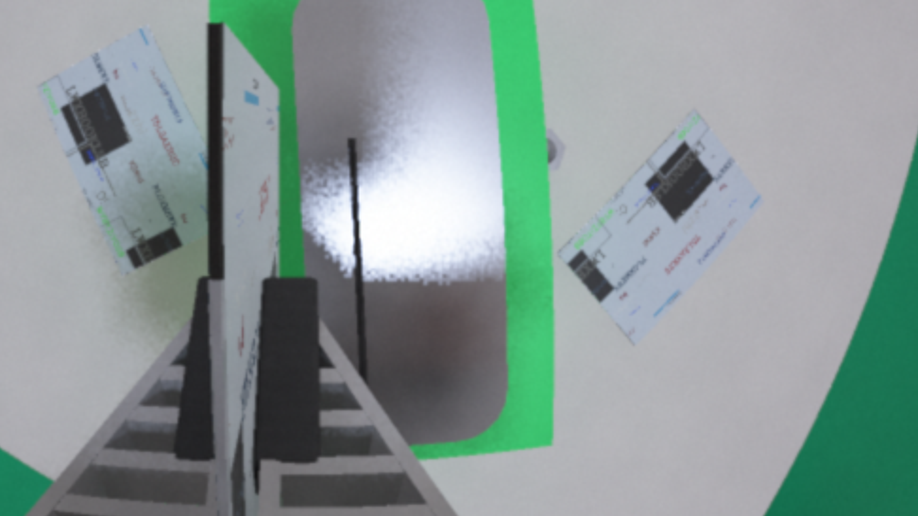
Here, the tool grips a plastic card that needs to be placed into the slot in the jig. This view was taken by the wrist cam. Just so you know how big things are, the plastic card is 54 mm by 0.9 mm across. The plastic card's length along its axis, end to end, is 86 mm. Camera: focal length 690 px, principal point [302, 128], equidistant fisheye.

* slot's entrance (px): [359, 285]
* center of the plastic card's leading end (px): [276, 240]
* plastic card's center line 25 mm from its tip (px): [270, 271]
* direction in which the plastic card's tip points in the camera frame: [0.00, -0.02, 1.00]
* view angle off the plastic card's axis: 10 degrees
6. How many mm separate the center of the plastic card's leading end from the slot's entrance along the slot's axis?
Unclear when looking along the axis: roughly 2 to 16 mm. A look from the side would settle it.
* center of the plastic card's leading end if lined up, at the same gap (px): [359, 288]
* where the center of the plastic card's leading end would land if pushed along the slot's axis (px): [278, 238]
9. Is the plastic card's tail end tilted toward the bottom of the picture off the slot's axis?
yes
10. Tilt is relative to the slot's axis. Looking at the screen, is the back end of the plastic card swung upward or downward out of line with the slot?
downward
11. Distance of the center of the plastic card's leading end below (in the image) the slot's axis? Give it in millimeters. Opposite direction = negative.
-8.7
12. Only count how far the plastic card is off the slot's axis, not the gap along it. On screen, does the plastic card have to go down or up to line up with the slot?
Down
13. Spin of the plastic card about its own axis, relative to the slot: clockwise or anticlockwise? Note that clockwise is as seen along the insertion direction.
clockwise
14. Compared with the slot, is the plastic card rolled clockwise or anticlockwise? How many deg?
3 degrees clockwise
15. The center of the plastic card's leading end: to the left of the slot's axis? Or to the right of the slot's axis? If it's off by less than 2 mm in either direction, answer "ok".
left
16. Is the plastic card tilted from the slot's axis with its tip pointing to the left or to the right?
left
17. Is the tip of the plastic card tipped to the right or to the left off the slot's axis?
left
